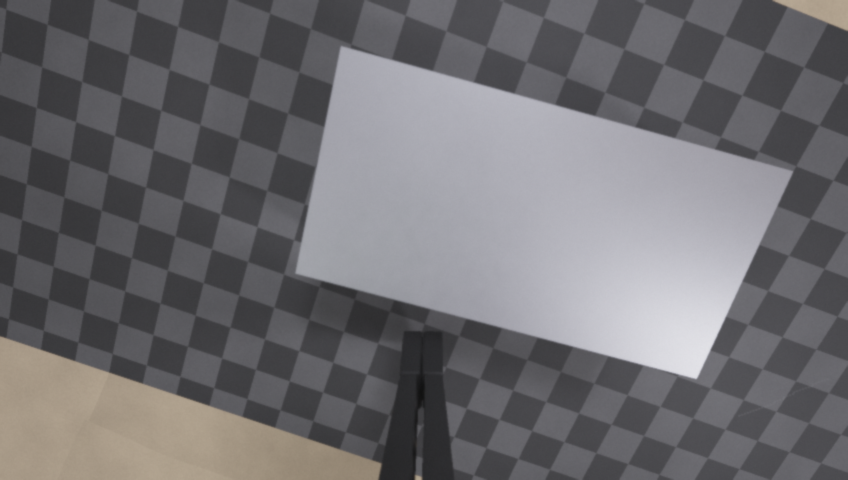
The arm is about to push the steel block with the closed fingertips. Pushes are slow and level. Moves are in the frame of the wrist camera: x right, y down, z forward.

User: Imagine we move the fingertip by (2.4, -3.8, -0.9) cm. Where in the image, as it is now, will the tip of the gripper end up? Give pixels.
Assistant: (499, 238)

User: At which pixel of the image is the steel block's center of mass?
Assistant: (516, 214)

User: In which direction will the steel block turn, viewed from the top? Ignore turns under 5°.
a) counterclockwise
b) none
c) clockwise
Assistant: b
